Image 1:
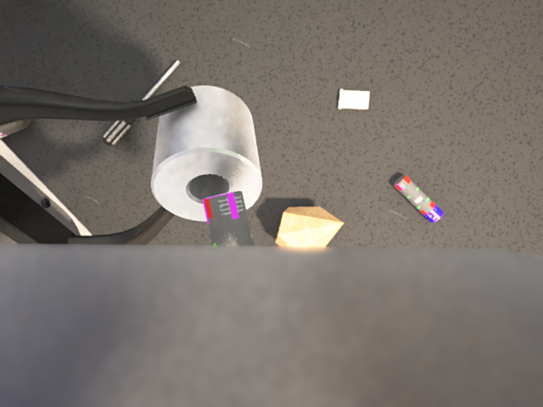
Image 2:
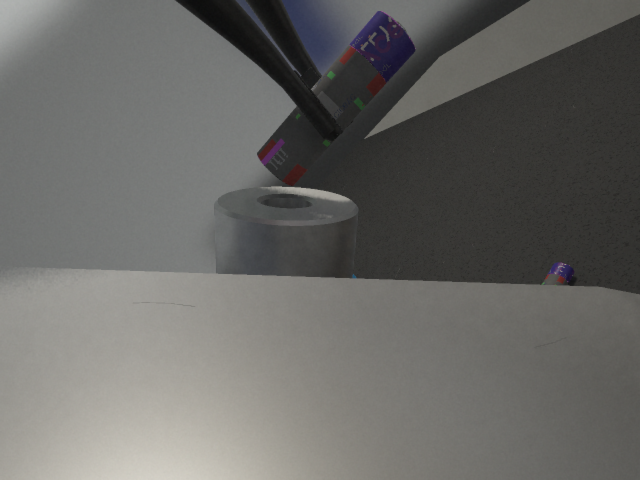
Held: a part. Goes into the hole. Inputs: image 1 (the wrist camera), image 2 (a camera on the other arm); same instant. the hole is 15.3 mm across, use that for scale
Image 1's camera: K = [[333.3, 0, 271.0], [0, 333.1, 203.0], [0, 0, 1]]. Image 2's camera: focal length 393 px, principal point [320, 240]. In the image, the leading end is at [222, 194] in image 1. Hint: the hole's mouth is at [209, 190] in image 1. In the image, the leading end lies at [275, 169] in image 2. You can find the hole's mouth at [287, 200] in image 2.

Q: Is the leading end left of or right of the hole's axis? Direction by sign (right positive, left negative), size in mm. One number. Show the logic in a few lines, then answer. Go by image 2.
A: Leading end at [275, 169], hole at [287, 200]
Gap along the axis ≈ 7.6 mm
Pushed straight in, it lands at [274, 194]
Its miss has a component of 12.7 px left
Scale that way ≈ 3.39 px/mm
Offset = 12.7 / 3.39 = 3.7 mm
Answer: -3.7
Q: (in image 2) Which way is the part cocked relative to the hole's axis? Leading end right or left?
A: left
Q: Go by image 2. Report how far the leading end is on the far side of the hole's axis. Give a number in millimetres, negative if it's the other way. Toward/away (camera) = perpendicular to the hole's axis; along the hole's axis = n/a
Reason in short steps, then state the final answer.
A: Image 2: leading end at [275, 169], hole at [287, 200]
Image 1: leading end at [222, 194], hole at [209, 190]
Let g be the gap along the axis, d the offset away from image 2's camera, and s the offset to the right in image 2
s ≈ -3.7 mm
In image 2 it looks 8.9 mm out along the axis: 0.97 g + 0.24 d = 8.9
In image 1 it looks 4.3 mm across the axis (right is positive): 0.91 d + 0.41 s = 4.3
Solving: g = 7.6 mm, d = 6.4 mm
Answer: 6.4
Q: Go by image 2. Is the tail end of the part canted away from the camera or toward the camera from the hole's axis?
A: toward
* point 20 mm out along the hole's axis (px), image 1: [210, 234]
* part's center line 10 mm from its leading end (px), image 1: [228, 222]
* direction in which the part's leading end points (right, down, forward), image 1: [-0.22, -0.98, -0.02]
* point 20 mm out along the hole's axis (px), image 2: [289, 128]
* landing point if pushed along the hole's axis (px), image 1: [221, 178]
